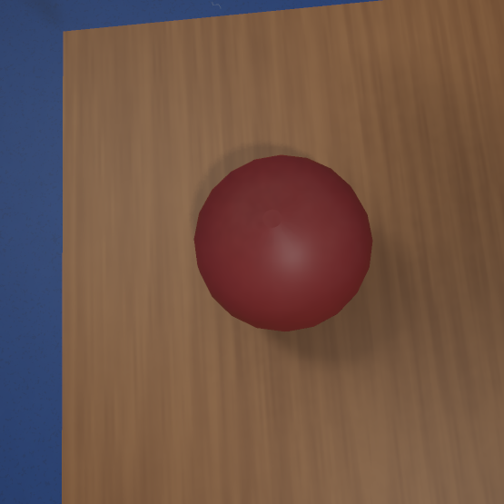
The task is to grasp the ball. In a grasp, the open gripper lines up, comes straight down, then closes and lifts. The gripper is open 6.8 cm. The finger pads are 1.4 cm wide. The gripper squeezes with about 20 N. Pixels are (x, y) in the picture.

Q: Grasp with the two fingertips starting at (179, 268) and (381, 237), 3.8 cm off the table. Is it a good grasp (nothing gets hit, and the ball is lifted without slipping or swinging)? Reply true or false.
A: true
